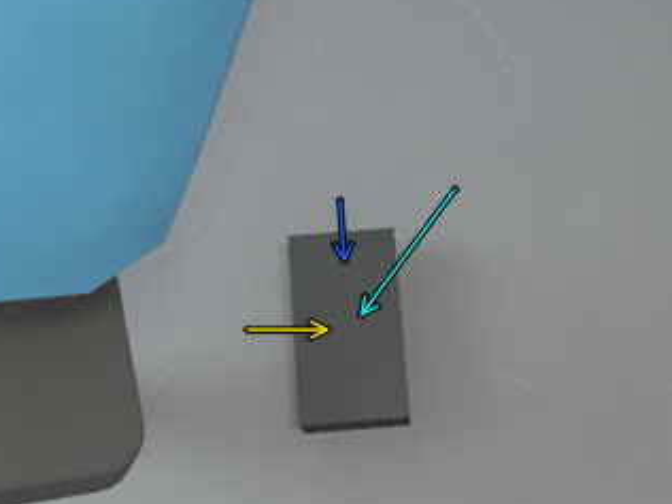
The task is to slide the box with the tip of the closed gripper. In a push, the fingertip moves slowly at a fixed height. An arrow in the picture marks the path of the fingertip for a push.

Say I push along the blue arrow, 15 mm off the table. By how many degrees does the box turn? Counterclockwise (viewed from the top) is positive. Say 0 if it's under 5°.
0
